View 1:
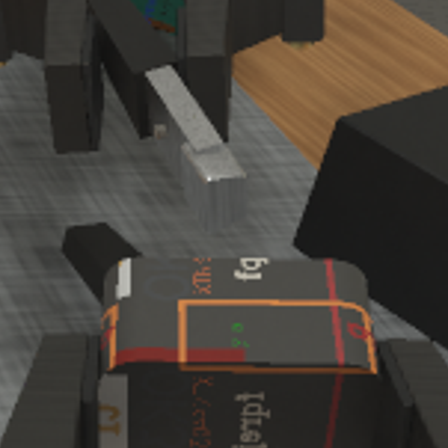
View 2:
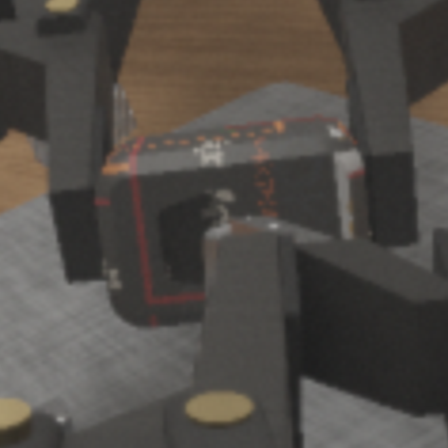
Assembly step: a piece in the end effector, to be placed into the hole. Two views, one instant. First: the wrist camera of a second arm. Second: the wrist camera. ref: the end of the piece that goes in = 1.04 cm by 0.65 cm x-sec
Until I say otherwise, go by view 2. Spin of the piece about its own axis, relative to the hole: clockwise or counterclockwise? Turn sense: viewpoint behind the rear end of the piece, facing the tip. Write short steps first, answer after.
Across its tip, its midline runs from x=230, y=220 to x=232, y=309
Matched to the hole, that would run from x=226, y=220 to x=236, y=308
So it's rolled about 6° clockwise
Final answer: Clockwise
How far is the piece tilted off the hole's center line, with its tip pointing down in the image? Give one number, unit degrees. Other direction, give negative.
+3
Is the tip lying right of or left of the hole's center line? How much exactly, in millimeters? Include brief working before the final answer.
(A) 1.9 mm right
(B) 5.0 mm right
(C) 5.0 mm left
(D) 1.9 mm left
Tip at x=231, y=264, hole at x=191, y=242
Gap along the axis ≈ 20.4 mm
Pushed straight in, it lands at x=233, y=229
Its miss has a component of 42.4 px right
Scale that way ≈ 8.42 px/mm
Offset = 42.4 / 8.42 = 5.0 mm
Final answer: B
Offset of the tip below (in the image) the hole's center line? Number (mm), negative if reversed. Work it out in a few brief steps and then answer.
Tip at x=231, y=264, hole at x=191, y=242
Gap along the axis ≈ 20.4 mm
Pushed straight in, it lands at x=233, y=229
Its miss has a component of 13.0 px up in the image
Scale that way ≈ 8.27 px/mm
Offset = 13.0 / 8.27 = 1.6 mm
Final answer: -1.6
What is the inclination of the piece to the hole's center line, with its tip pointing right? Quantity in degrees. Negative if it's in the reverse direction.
-21
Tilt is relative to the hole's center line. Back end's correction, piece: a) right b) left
b
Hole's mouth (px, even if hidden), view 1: x=272, y=311
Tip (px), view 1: x=227, y=202
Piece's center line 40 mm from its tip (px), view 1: x=126, y=49
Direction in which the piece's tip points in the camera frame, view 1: [0.37, 0.66, -0.66]
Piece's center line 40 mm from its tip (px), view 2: x=395, y=334
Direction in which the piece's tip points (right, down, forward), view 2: [-0.37, -0.13, 0.92]
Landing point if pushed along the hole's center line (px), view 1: x=232, y=305
